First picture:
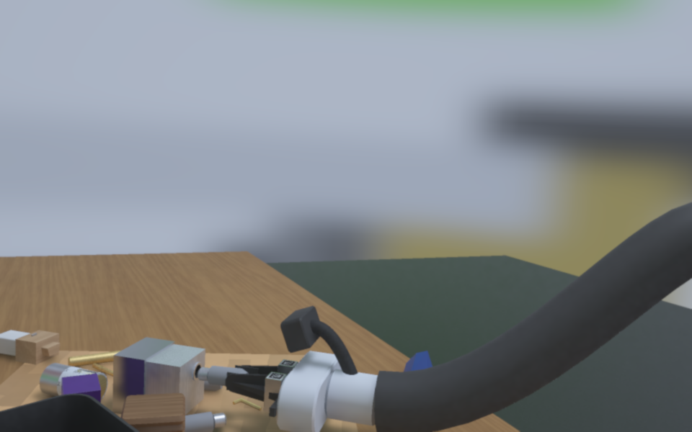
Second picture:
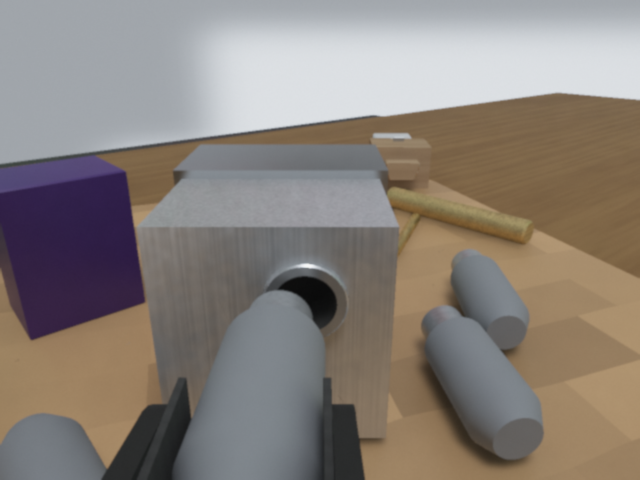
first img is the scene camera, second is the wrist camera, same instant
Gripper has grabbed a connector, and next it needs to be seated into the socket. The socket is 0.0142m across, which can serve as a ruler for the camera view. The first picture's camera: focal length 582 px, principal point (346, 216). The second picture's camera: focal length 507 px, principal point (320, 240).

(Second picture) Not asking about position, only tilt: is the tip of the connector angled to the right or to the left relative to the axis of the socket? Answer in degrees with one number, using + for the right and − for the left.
1
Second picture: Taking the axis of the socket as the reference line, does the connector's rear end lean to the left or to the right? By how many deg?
Left, 1°
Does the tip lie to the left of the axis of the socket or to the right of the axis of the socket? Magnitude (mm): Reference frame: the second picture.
Left, 5 mm
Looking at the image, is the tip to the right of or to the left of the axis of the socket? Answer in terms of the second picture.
Left
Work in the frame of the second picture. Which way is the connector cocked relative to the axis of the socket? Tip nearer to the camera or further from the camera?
Further
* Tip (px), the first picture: (199, 373)
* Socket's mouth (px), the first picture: (197, 371)
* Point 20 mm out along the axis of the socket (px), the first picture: (215, 374)
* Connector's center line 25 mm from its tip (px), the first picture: (221, 376)
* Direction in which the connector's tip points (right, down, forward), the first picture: [-0.97, -0.04, 0.24]
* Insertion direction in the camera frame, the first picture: [-0.97, -0.09, 0.21]
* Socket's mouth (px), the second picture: (305, 304)
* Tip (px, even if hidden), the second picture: (280, 315)
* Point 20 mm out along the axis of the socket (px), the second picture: (302, 359)
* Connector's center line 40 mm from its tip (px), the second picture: (254, 451)
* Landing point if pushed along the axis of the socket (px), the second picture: (282, 304)
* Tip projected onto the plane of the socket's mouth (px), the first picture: (195, 373)
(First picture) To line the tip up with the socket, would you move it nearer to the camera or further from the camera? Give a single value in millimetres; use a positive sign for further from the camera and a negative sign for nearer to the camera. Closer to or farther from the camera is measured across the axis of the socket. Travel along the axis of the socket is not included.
5
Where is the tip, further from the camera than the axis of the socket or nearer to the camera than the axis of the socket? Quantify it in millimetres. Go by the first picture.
Nearer, 5 mm
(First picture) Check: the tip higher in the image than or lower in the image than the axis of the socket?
Lower
